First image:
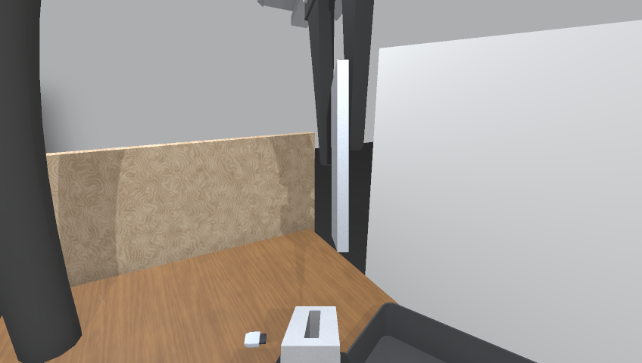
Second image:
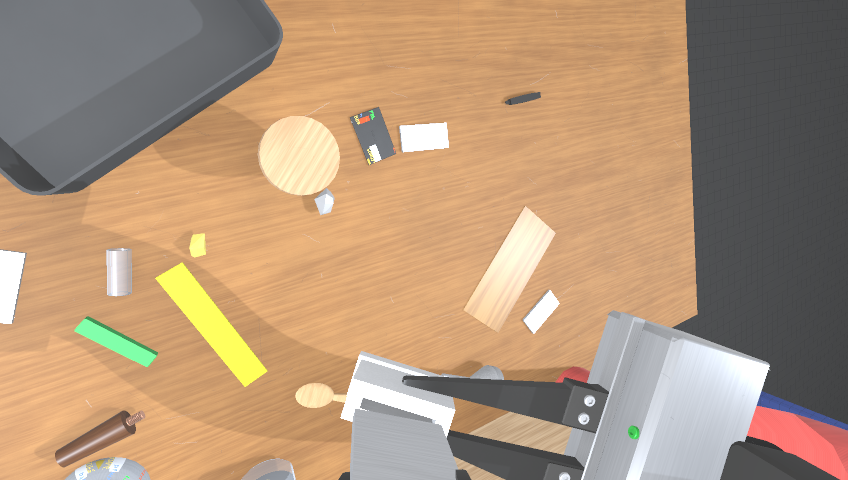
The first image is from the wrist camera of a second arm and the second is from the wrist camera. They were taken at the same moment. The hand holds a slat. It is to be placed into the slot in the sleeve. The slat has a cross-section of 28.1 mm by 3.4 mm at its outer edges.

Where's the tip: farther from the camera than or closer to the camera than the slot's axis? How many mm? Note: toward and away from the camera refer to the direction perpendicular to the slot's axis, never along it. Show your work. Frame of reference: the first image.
The first image: tip at [339, 243], slot at [313, 322]
The second image: tip at [397, 421], slot at [397, 414]
Let g be the gap along the axis, d the offset away from the first image's camera, and s the offset to the right in the first image
s ≈ 8.7 mm
In the first image it looks 24.7 mm out along the axis: 0.96 g + 0.28 d - 0.01 s = 24.7
In the second image it looks 0.2 mm across the axis (right is positive): -0.98 d + 0.18 s = 0.2
Solving: g = 25.4 mm, d = 1.4 mm
Answer: Farther, 1.4 mm
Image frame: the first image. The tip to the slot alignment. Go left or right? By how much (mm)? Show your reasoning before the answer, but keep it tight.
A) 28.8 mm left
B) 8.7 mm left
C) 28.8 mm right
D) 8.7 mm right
Tip at [339, 243], slot at [313, 322]
Gap along the axis ≈ 25.5 mm
Pushed straight in, it lands at [340, 320]
Its miss has a component of 26.5 px right
Scale that way ≈ 3.03 px/mm
Offset = 26.5 / 3.03 = 8.7 mm
Answer: B
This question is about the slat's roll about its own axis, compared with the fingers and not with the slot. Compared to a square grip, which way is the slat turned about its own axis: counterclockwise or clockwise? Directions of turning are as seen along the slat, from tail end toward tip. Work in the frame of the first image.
Clockwise
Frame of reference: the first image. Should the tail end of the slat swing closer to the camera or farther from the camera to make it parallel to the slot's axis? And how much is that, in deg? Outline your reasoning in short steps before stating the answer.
If it were straight, the slat would be seen about 87° from end-on
It's seen about 79° from end-on
Its tail end leans 87 - 79 = 8° closer to the camera, so its tip points farther from the camera
Answer: Farther, 8 degrees
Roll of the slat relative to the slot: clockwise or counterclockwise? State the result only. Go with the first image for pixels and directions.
Counterclockwise
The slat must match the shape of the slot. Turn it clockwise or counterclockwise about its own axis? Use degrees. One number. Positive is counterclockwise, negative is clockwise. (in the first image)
-3
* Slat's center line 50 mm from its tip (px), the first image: [338, 96]
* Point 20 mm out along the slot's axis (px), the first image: [313, 259]
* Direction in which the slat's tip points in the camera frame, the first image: [0.00, 1.00, 0.01]
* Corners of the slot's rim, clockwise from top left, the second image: [362, 397], [436, 420], [432, 430], [359, 408]
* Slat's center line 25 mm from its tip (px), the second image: [405, 468]
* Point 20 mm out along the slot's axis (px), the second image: [394, 440]
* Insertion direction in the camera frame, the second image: [-0.01, -0.02, 1.00]
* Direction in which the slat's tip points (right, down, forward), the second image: [-0.14, -0.05, 0.99]
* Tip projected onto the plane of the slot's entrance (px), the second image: [401, 390]
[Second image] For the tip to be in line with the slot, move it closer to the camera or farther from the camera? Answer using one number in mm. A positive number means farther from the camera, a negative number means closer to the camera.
8.9
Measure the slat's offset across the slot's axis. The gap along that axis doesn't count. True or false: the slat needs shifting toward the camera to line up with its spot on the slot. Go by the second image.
False
